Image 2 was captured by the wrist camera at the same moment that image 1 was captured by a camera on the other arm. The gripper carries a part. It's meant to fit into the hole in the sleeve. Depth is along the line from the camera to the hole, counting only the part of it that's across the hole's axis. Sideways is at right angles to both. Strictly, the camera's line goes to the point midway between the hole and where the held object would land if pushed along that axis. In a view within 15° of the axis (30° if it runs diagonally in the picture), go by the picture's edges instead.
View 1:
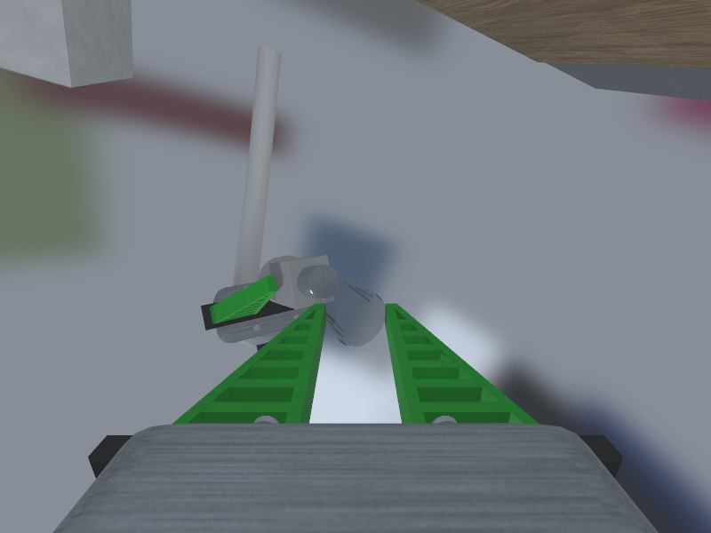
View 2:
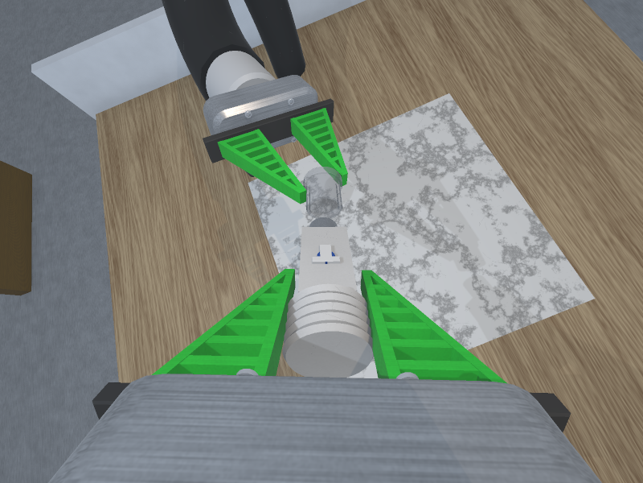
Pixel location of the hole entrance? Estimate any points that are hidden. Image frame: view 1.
(336, 298)

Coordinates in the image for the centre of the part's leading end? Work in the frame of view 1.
(324, 282)

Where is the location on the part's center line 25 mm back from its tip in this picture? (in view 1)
(307, 281)

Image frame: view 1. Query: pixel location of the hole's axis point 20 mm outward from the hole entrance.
(320, 284)

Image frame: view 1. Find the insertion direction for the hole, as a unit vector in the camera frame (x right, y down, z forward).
[0.48, 0.29, -0.83]

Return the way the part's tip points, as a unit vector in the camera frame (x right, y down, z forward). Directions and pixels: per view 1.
[0.47, -0.02, -0.88]

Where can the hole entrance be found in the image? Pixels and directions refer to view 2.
(324, 208)

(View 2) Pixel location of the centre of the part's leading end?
(323, 229)

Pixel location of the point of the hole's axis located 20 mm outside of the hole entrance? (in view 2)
(325, 235)

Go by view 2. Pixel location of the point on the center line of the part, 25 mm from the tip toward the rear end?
(324, 255)

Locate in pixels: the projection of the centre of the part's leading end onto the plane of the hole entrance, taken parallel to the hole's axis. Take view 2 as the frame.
(322, 213)

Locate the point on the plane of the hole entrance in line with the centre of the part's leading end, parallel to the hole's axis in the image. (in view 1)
(334, 290)

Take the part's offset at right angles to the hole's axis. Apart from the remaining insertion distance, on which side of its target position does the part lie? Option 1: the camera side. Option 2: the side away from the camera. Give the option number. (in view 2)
2

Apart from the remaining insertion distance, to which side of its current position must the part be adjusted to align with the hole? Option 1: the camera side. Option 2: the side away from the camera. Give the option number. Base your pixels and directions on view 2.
1

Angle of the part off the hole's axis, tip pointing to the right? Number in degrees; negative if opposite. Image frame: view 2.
0

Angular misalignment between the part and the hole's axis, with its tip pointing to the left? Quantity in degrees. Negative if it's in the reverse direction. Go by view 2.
0

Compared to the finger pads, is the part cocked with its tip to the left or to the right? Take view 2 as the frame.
left

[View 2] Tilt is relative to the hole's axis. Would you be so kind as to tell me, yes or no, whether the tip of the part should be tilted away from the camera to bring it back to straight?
No

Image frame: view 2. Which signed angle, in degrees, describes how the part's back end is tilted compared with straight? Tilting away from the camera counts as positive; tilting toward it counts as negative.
-18°

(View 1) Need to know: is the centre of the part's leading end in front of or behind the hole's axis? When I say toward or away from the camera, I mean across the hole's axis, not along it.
in front

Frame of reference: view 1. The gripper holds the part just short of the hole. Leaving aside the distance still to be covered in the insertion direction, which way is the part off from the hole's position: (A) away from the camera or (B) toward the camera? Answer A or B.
B

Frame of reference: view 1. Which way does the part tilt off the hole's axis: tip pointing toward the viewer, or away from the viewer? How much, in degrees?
13° toward
